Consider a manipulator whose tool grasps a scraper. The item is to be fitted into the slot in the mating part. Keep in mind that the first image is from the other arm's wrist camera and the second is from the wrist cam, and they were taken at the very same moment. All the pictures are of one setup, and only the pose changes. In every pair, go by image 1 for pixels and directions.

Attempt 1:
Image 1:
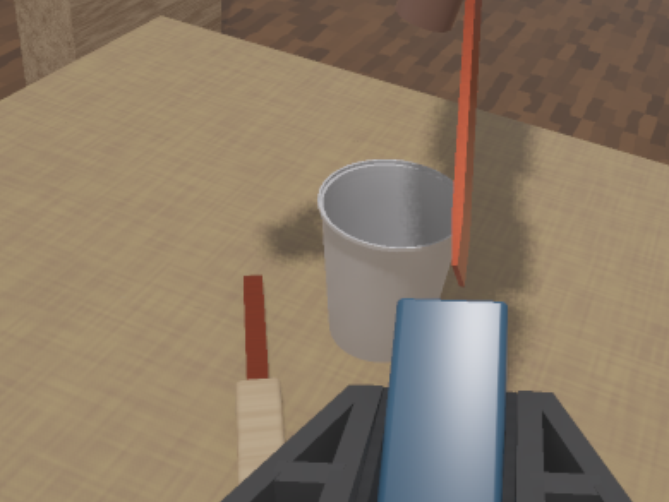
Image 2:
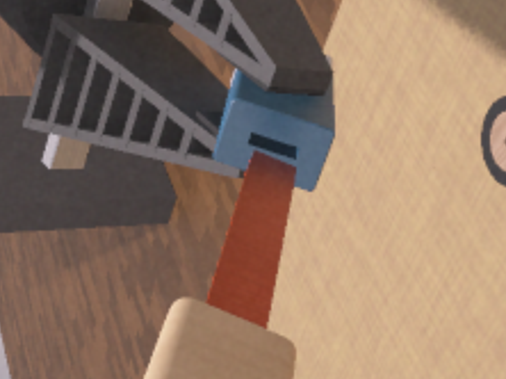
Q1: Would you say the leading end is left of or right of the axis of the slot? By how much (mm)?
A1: 0 mm
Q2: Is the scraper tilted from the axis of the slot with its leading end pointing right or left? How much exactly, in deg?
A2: 0°
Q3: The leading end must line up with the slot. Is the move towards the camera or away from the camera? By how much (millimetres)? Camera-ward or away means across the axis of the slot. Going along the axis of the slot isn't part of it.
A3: towards, 1 mm
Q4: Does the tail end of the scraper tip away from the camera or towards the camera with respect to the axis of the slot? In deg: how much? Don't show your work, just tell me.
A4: towards, 3°
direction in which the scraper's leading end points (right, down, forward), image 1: [-0.04, 0.88, -0.47]

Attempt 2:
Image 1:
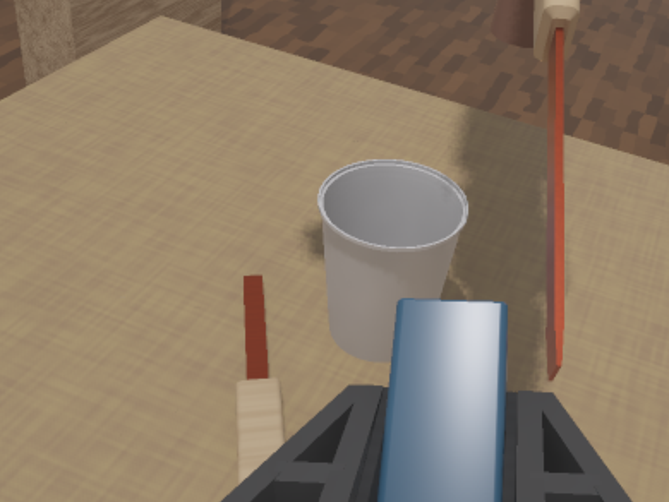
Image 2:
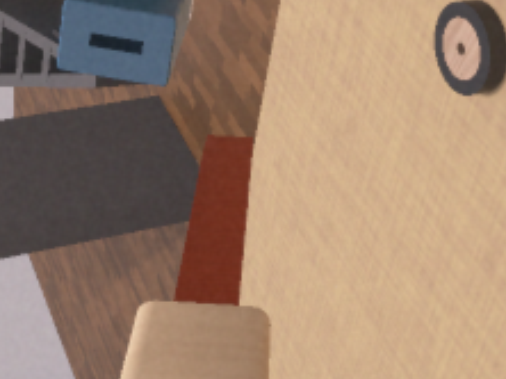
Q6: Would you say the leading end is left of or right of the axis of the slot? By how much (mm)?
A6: right, 16 mm
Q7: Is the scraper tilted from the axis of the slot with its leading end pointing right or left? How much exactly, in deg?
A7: 0°
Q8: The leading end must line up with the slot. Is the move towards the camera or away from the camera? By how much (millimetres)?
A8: towards, 27 mm
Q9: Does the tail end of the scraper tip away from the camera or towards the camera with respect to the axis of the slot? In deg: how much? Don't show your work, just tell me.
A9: 0°
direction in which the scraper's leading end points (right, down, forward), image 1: [-0.05, 0.85, -0.52]

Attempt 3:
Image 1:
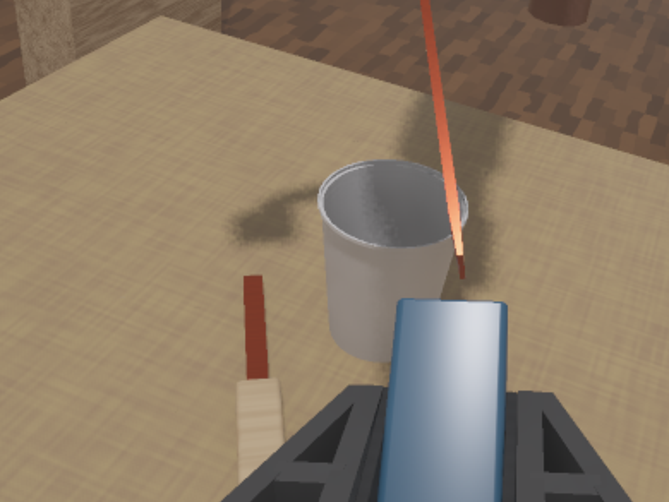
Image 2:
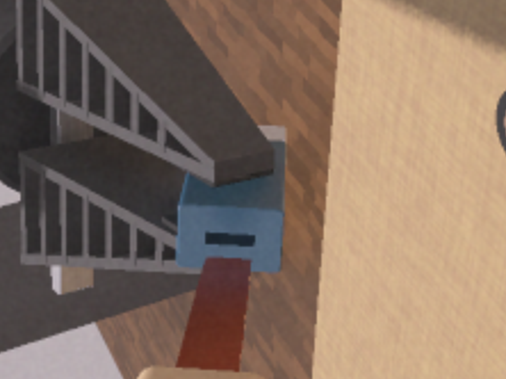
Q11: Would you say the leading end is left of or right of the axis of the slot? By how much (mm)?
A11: 0 mm
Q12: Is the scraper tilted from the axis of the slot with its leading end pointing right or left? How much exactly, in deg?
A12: right, 10°
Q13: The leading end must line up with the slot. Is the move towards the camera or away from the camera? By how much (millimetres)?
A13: 0 mm
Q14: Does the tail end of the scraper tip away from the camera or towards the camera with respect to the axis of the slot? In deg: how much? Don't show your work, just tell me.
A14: away, 1°
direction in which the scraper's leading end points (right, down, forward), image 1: [0.14, 0.85, -0.52]

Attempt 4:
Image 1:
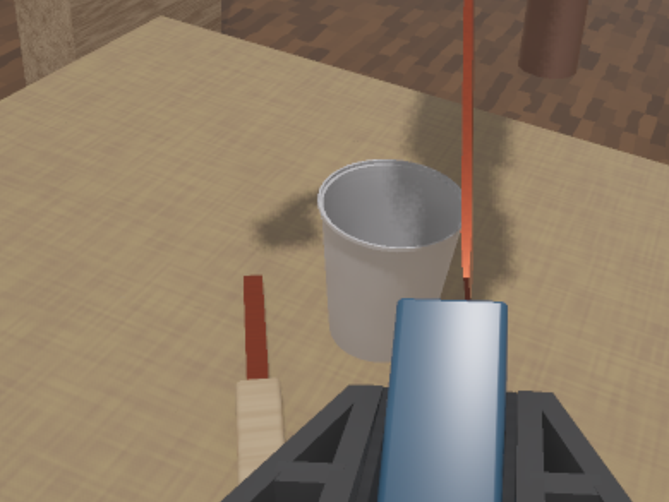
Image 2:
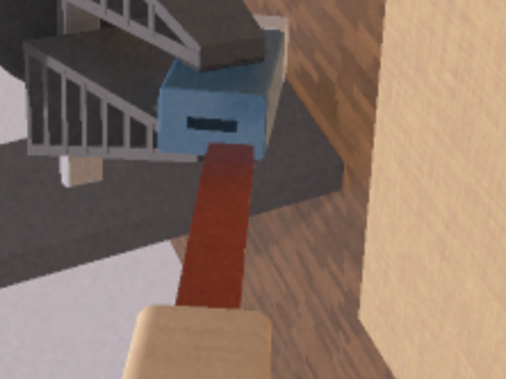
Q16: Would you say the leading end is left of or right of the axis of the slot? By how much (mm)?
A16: right, 1 mm
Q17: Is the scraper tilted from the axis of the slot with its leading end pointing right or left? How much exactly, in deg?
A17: right, 3°
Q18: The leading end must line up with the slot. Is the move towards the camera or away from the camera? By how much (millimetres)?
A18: towards, 5 mm
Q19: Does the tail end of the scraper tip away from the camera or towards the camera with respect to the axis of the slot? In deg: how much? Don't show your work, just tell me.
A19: away, 4°
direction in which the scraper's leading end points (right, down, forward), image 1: [0.00, 0.81, -0.58]
